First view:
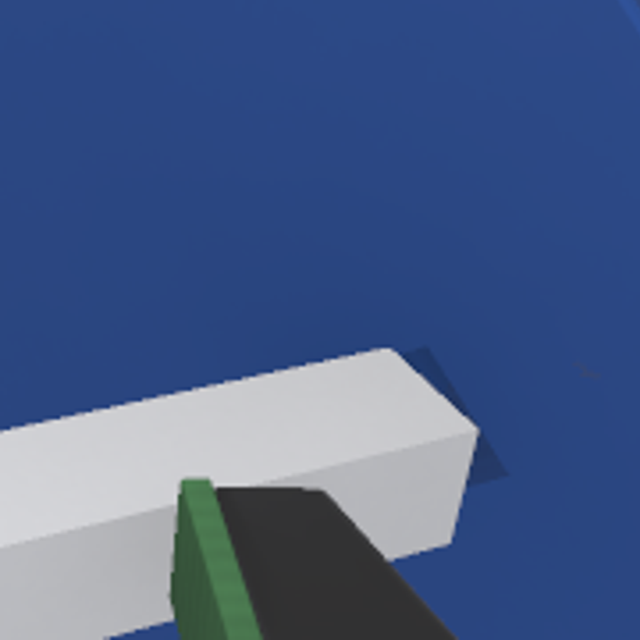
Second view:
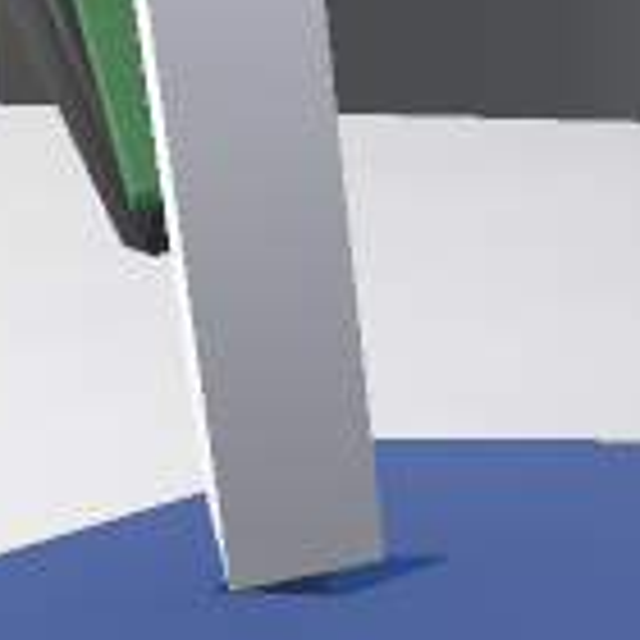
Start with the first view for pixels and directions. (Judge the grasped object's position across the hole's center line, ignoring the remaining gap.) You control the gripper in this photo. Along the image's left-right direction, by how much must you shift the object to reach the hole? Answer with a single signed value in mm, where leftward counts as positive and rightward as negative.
+1 mm

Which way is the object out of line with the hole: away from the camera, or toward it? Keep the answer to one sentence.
It is out of line toward the camera.

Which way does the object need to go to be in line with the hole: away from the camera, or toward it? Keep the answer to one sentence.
It needs to go away from the camera.

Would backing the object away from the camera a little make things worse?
No

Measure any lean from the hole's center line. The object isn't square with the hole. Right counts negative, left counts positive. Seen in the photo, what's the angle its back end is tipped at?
35°

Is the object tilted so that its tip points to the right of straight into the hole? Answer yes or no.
yes

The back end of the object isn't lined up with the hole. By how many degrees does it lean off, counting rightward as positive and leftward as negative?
-35°
